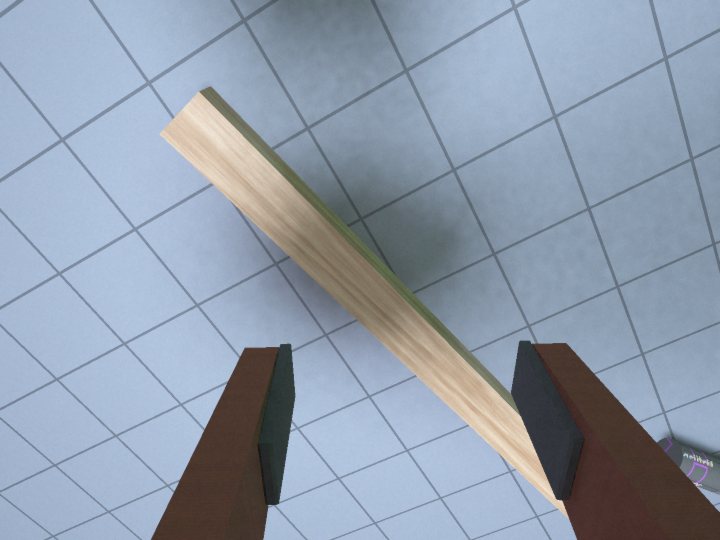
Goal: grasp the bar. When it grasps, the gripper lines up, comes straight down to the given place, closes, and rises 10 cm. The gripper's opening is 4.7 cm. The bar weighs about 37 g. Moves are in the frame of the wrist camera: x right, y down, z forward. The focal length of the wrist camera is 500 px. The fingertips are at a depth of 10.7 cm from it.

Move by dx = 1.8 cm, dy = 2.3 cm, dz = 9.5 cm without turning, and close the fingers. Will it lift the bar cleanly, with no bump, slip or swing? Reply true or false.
false
